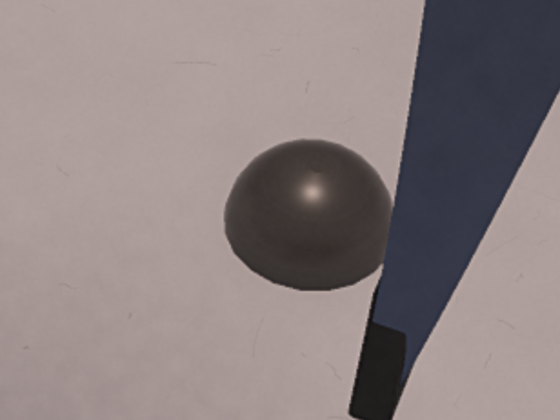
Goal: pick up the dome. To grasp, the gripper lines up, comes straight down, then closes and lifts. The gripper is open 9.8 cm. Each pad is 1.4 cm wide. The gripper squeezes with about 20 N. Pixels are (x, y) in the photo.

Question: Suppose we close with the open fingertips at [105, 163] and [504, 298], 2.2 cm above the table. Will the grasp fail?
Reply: Yes
